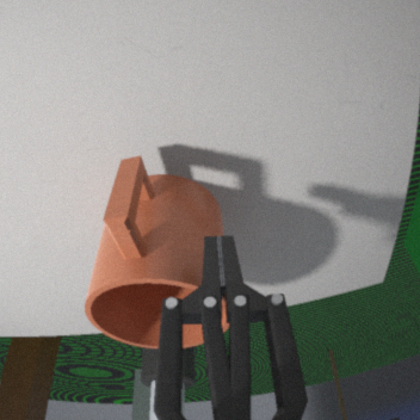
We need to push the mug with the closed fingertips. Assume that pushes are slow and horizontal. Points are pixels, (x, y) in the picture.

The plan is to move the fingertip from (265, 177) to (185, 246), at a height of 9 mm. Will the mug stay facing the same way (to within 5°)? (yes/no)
no
